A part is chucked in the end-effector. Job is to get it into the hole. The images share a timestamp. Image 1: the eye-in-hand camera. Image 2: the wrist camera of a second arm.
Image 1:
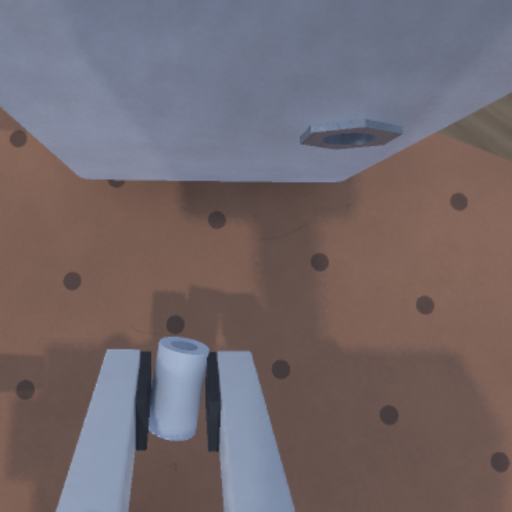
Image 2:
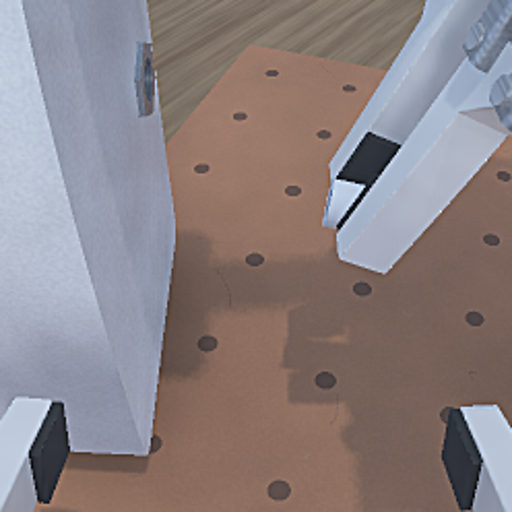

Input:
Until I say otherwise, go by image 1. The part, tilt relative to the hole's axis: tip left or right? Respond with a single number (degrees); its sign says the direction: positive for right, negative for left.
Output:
10.0
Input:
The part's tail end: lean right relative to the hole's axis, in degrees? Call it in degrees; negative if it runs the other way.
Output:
-10.0
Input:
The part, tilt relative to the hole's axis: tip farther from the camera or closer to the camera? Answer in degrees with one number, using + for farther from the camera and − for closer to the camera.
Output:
-8.5
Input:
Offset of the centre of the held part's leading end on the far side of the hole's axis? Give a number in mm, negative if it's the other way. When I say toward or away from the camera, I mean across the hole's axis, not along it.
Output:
6.3
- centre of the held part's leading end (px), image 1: x=184, y=345
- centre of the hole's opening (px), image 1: x=349, y=139
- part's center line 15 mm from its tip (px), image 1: x=171, y=420
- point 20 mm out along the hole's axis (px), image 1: x=353, y=246
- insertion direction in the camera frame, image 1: [0.01, -0.99, 0.17]
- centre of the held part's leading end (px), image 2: x=328, y=202
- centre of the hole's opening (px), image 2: x=148, y=79
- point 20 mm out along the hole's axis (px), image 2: x=235, y=76
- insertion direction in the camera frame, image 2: [-1.00, 0.01, 0.02]
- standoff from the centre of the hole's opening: 39.3 mm
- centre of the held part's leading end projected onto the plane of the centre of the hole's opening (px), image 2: x=135, y=204
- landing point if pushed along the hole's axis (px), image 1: x=186, y=149
